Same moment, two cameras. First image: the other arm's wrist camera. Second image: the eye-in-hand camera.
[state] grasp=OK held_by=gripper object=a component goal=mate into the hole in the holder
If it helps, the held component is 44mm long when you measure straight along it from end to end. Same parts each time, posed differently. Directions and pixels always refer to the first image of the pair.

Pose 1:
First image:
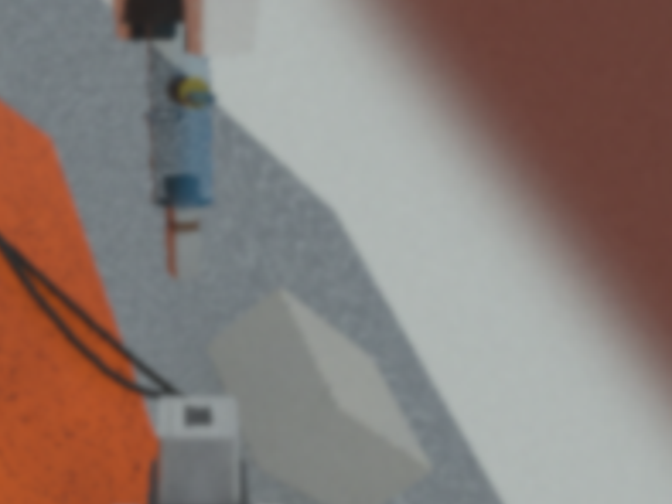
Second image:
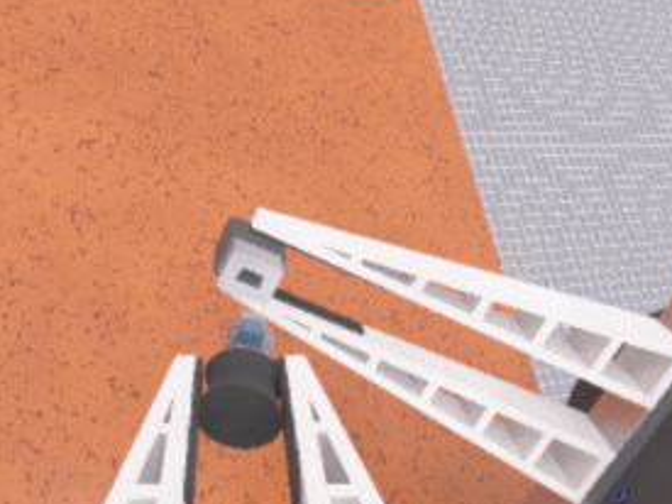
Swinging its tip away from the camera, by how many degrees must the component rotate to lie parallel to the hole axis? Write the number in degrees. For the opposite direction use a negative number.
+4.4

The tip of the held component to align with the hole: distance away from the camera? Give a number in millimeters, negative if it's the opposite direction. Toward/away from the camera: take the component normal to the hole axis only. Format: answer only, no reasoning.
+1

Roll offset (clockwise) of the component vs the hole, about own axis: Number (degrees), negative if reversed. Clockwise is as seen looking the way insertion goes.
-12.0

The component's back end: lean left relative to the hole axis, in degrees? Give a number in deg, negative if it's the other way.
+1.4

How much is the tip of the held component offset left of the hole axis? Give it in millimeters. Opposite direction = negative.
+2

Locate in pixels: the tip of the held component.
(184, 275)

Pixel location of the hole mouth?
(197, 416)

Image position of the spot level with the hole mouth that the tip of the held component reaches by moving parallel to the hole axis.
(184, 418)

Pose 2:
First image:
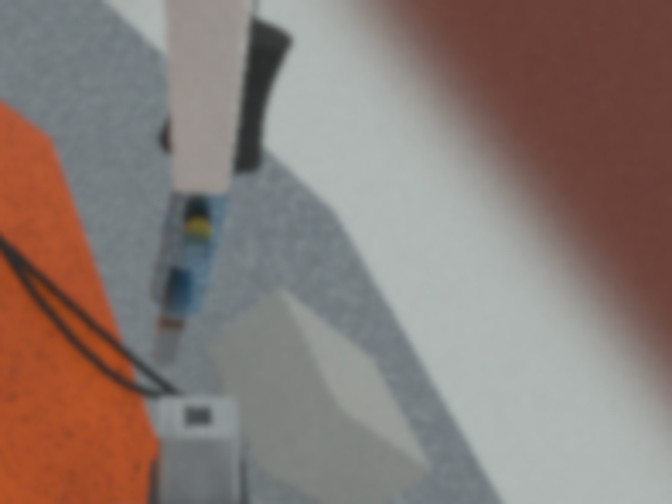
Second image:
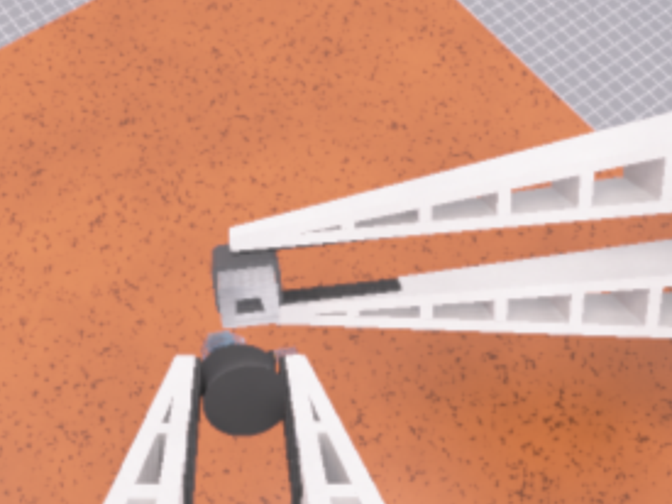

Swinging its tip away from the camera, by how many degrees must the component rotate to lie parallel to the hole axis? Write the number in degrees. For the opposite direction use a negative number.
-8.2

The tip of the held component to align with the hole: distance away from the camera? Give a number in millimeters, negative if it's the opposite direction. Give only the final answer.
-8

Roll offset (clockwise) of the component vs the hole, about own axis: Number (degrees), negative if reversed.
-0.4

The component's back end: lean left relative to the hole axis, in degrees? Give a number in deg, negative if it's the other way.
-12.0

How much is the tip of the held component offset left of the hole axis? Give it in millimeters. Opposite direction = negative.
+5

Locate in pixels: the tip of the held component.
(163, 356)

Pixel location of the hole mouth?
(197, 416)

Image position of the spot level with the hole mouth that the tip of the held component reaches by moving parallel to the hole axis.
(164, 393)

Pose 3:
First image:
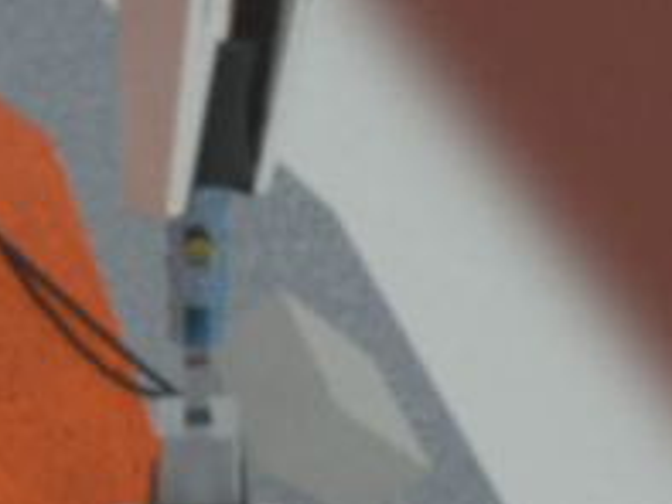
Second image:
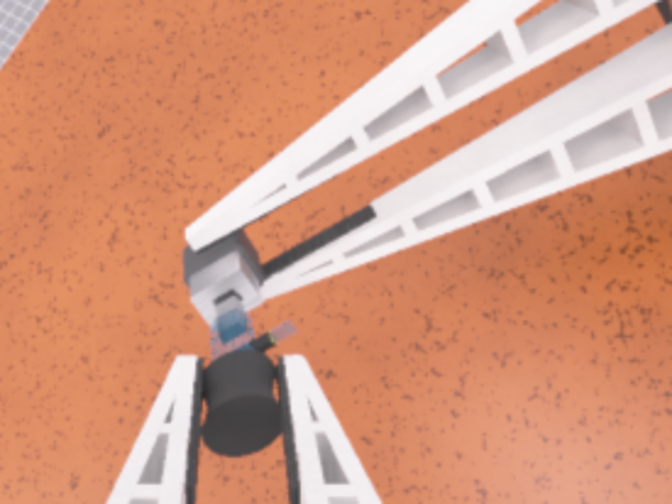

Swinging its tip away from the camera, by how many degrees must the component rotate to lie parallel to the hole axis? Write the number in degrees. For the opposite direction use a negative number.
0.0

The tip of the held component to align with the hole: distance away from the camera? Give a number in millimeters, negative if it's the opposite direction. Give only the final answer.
0

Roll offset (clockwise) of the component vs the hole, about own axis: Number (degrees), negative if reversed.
0.0

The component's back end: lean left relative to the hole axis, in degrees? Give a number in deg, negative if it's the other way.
-0.2

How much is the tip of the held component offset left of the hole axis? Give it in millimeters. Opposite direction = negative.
0

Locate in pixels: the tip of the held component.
(196, 400)

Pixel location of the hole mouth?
(197, 416)

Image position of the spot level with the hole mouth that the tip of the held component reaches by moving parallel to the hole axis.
(196, 416)
